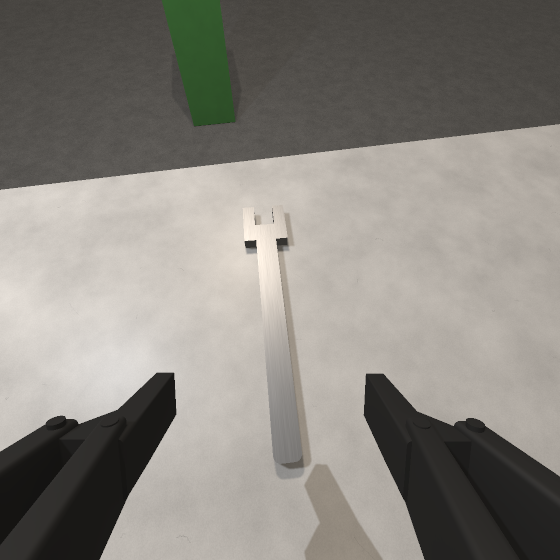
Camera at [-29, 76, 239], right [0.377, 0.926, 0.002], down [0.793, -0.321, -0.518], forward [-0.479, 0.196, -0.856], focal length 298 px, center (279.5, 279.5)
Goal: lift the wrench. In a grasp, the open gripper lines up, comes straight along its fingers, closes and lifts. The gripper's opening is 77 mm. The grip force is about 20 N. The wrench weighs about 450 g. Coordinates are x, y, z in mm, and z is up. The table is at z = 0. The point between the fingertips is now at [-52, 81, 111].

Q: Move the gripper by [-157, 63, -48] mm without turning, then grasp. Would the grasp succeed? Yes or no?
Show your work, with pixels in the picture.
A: Open fingertips: [228, 191] and [320, 192]
Their height above the table: 63 mm
Way in: clear.
Between the pads: nothing. They close 60 mm short of it.
Answer: No

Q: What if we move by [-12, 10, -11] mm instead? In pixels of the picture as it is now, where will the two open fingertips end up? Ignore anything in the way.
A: [198, 364] and [364, 364]

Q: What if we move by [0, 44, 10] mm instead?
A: [275, 346] and [464, 347]

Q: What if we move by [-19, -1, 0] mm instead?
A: [163, 353] and [340, 354]

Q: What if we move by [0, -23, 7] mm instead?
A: [107, 415] and [315, 416]

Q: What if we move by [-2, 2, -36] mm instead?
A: [199, 401] and [348, 402]

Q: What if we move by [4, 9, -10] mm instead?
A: [205, 399] and [382, 400]
